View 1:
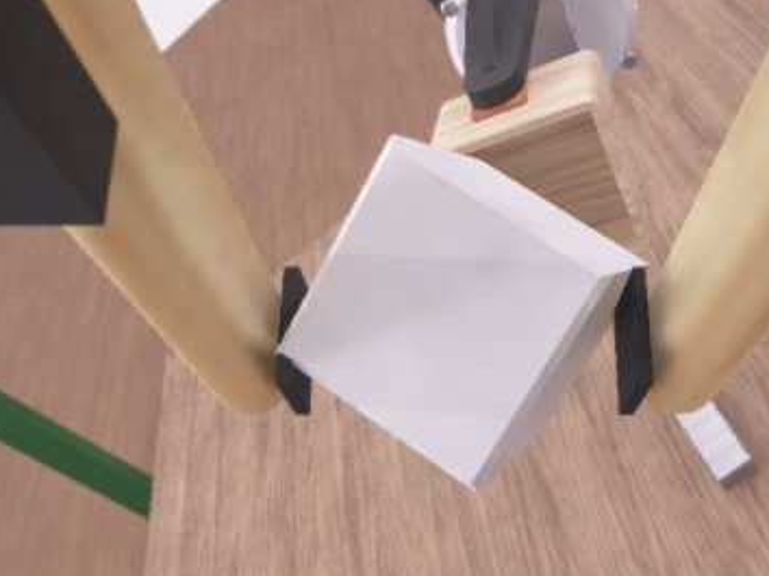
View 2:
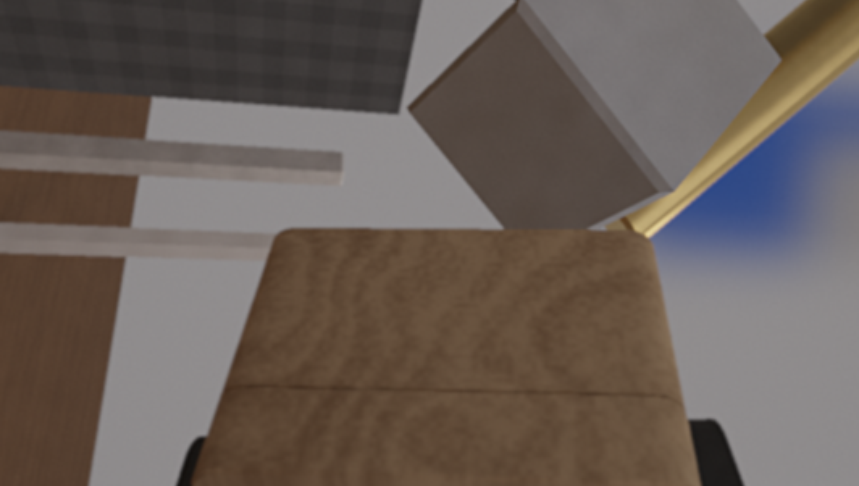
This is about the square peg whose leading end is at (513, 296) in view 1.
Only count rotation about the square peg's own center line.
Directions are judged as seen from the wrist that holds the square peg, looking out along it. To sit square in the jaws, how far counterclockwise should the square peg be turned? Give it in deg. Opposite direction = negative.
31
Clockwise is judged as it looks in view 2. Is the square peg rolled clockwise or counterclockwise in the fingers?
counterclockwise
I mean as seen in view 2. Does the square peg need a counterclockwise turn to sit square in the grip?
no
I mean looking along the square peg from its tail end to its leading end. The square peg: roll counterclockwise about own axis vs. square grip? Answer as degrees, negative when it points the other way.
-31
